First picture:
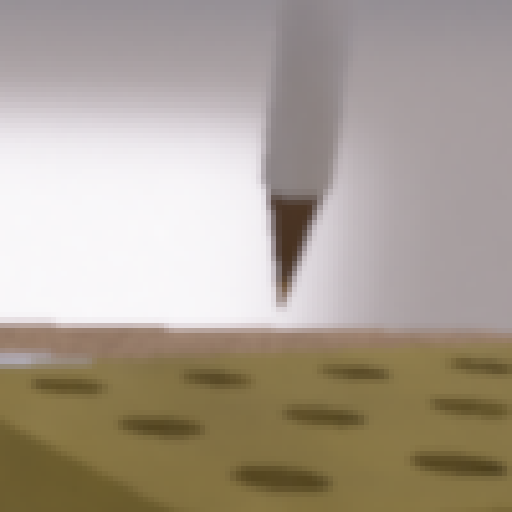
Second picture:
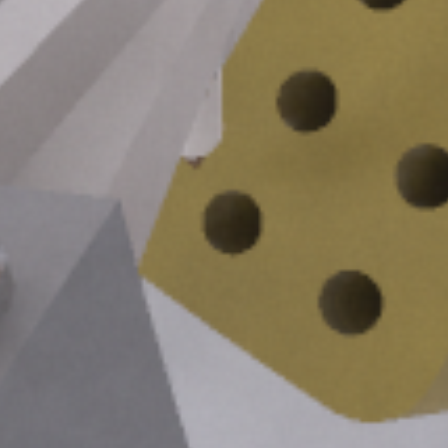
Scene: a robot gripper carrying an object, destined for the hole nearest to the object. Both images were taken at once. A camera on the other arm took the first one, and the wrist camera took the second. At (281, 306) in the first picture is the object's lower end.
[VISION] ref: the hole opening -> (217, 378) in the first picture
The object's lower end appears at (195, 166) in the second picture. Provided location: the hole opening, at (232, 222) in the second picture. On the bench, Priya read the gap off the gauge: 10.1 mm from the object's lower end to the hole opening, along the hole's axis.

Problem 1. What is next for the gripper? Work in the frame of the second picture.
Tilt the object's tail end 15° down in the image and 16° farther from the camera, pivoting on its leading end. Move the object 5.9 mm down in the image and 4.2 mm closer to the camera. Then push it straight in.
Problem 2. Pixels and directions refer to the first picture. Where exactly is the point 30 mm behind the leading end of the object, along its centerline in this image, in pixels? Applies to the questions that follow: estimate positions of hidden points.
(307, 85)
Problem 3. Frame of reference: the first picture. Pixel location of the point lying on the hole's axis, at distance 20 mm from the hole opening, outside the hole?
(228, 226)
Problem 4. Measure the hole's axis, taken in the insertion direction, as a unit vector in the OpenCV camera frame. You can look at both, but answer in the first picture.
[-0.03, 0.99, 0.16]
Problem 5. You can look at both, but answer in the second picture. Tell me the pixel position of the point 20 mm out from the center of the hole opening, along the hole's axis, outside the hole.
(182, 206)
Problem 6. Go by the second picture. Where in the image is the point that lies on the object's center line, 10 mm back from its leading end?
(192, 144)
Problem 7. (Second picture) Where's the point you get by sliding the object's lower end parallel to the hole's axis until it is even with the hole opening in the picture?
(219, 176)
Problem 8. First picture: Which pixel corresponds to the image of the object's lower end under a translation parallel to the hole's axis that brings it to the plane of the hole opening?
(275, 384)
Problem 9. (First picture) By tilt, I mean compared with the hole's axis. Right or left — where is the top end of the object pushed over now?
It is pushed over to the right.
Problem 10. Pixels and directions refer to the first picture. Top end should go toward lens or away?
away
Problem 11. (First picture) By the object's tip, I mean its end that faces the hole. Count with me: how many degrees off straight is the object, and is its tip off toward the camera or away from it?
22 degrees, away from the camera.
